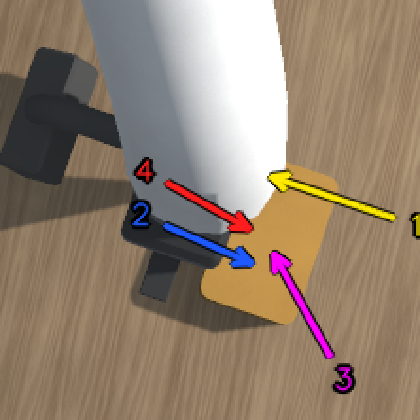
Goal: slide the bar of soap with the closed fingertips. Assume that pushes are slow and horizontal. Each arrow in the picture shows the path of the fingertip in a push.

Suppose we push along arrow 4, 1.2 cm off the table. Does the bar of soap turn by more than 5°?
No
